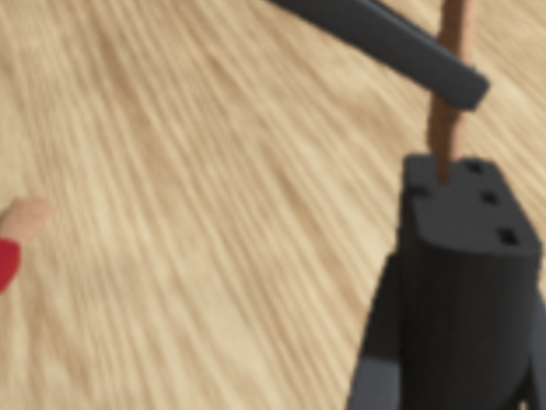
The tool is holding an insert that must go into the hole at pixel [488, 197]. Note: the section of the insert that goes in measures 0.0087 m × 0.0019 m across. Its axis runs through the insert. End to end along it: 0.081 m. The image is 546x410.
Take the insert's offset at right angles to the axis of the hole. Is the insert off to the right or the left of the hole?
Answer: It's off to the left.
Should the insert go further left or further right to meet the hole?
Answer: right
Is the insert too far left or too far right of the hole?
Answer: left
